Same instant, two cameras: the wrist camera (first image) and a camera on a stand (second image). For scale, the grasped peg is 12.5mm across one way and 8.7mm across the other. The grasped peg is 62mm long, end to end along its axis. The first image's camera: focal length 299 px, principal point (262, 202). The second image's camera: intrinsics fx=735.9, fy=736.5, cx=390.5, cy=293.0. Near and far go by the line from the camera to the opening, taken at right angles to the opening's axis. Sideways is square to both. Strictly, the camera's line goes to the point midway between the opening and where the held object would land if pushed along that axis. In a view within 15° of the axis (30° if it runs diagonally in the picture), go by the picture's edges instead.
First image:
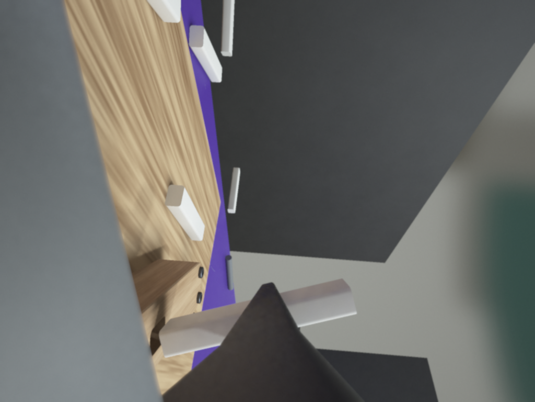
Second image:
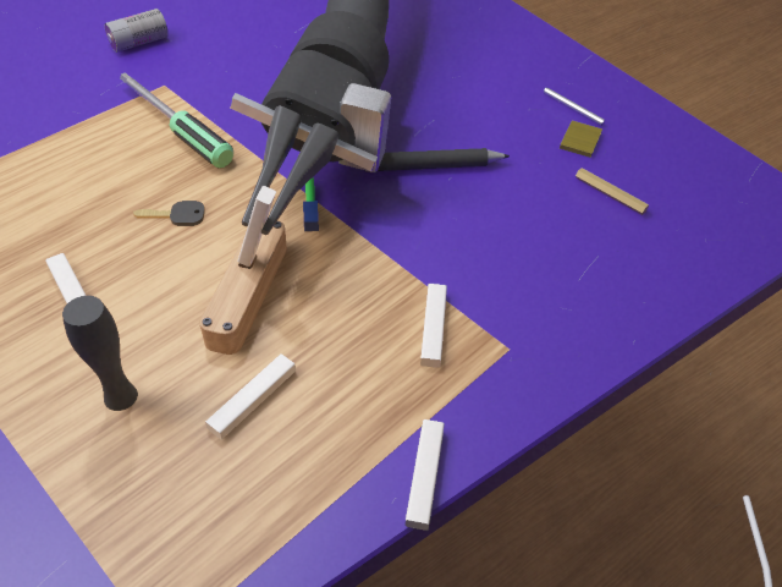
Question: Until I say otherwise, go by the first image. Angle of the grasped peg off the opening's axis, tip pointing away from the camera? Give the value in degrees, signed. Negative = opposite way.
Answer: 8

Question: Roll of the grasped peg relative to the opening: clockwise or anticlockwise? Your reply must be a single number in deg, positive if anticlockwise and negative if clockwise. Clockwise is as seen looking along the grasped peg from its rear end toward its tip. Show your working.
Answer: Across its tip, its midline runs from (165, 324) to (171, 349)
Matched to the opening, that would run from (165, 324) to (171, 349)
So it's rolled about 0°
Final answer: 0

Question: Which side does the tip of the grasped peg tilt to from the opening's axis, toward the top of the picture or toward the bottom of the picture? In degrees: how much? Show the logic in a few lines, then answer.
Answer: Tip at (168, 337)
50 mm back along its center line: (313, 303)
If it were straight, that would be at (317, 349)
The difference has a component of 44.8 px toward the top of the picture
At about 3.27 px/mm, that's 44.8 / 3.27 = 13.7 mm
Its rear end leans asin(13.7 / 50) = 16° that way, so its tip points toward the bottom of the picture
Final answer: Down, 16°

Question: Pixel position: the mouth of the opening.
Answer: (157, 336)

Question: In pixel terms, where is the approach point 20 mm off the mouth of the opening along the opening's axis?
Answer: (217, 341)

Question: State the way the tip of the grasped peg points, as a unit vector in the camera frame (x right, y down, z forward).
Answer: [-0.97, 0.24, 0.03]

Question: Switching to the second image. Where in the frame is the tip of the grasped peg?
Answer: (246, 257)

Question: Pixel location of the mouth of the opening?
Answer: (247, 260)

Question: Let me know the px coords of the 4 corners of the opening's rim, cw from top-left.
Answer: (244, 252), (258, 255), (251, 269), (237, 266)

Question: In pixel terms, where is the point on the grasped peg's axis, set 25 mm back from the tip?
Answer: (254, 233)

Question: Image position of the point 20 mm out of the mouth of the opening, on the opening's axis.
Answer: (244, 239)

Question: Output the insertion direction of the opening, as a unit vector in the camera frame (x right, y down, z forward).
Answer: [-0.04, 0.65, 0.76]

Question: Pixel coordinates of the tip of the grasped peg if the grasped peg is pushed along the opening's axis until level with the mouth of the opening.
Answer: (247, 261)

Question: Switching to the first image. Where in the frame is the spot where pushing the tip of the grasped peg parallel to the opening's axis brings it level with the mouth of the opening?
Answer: (158, 336)

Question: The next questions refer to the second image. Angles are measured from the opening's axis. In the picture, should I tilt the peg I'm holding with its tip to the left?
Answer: No
